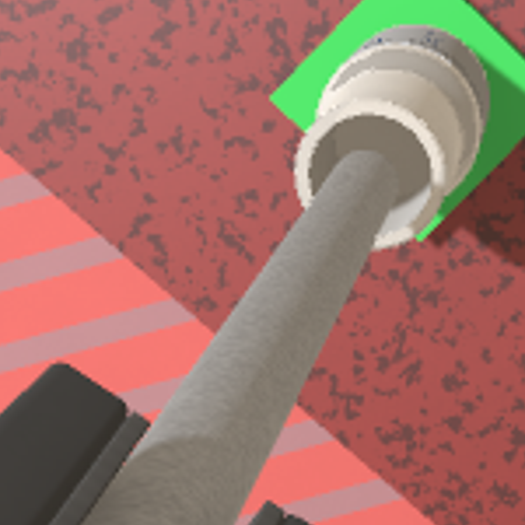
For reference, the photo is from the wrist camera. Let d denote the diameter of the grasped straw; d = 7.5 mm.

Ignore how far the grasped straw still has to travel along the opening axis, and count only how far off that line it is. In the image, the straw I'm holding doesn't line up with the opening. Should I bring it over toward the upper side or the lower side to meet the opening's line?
lower
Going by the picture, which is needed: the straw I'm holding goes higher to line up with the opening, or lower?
lower
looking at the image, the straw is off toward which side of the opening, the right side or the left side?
the right side
